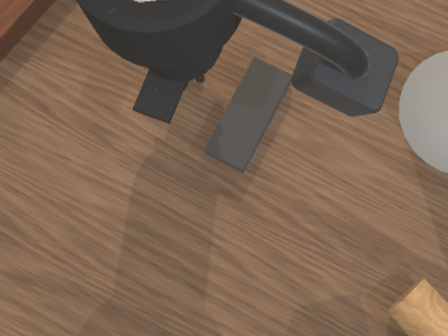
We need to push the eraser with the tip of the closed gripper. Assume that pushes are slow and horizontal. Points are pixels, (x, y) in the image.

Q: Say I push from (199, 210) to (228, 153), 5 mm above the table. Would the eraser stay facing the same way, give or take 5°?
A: Yes.
